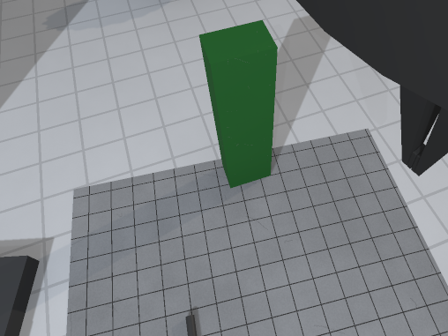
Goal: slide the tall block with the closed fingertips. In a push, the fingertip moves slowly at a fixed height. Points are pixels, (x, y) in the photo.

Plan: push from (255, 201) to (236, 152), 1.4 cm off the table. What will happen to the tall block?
It slides, and turns clockwise by about 50° (seen from above).
